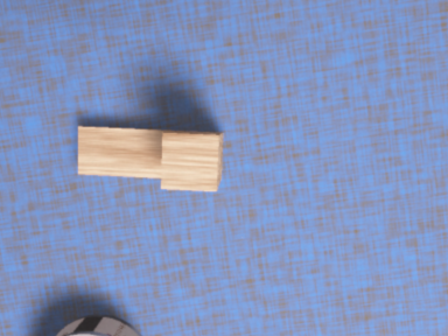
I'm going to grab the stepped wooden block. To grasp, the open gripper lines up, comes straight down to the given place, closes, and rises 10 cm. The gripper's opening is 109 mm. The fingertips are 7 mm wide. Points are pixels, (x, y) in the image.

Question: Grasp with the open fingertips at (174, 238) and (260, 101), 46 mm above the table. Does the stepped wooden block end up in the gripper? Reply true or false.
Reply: false
